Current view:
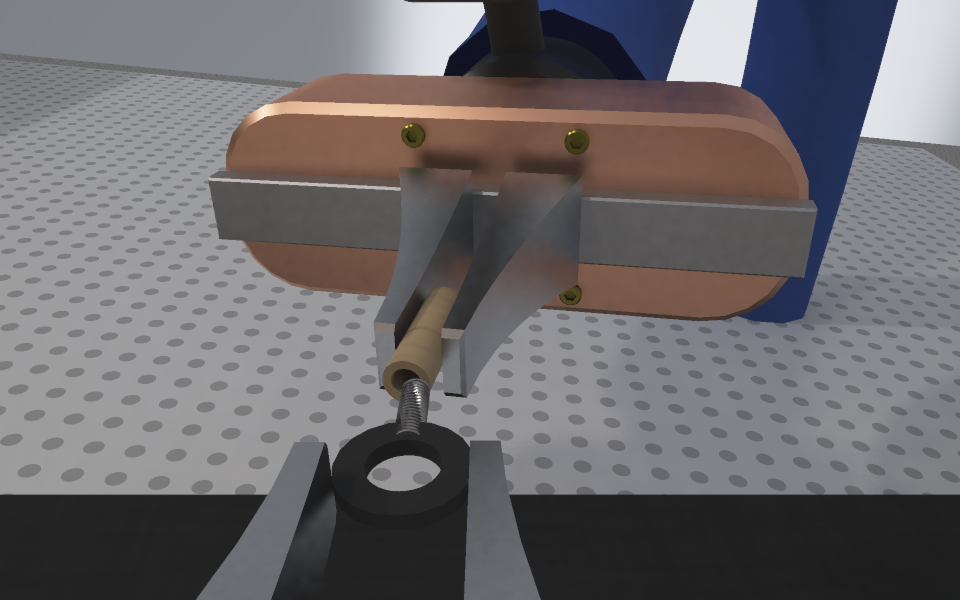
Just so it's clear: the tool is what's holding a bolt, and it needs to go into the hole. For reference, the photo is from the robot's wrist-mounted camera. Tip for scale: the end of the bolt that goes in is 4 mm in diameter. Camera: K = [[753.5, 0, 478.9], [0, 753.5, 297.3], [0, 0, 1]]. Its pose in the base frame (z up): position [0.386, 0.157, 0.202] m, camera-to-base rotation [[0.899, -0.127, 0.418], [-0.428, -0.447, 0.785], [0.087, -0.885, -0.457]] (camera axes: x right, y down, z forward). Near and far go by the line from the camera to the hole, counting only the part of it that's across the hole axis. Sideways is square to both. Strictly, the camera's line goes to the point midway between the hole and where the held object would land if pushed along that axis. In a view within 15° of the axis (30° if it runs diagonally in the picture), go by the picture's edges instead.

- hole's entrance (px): (406, 382)
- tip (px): (416, 389)
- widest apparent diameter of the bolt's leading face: 30 px
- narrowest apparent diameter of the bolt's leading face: 24 px
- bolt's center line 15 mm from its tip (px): (405, 462)
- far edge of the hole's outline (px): (400, 393)
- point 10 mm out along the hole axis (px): (383, 426)
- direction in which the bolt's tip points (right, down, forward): [0.01, -0.46, 0.89]
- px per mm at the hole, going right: 7.3
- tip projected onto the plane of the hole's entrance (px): (419, 382)
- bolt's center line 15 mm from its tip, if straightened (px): (381, 460)
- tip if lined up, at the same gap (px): (402, 389)

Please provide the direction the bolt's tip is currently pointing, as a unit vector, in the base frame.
[0.44, 0.90, 0.01]

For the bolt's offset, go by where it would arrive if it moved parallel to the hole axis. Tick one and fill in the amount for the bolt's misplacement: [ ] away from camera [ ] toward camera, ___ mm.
Toward camera, 1 mm

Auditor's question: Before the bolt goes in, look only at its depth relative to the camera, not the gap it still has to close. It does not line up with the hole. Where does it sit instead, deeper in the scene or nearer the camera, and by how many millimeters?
Nearer the camera, 1 mm

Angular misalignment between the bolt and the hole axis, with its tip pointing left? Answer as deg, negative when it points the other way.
10

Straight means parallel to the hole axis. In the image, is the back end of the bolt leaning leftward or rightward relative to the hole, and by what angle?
Rightward, 10°

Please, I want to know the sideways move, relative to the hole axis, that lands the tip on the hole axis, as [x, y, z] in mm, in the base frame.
[-1.5, 1.1, -0.4]

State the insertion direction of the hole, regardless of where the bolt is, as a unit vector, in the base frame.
[0.60, 0.80, 0.02]

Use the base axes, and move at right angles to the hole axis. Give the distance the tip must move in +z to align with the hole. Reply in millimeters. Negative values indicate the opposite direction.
0
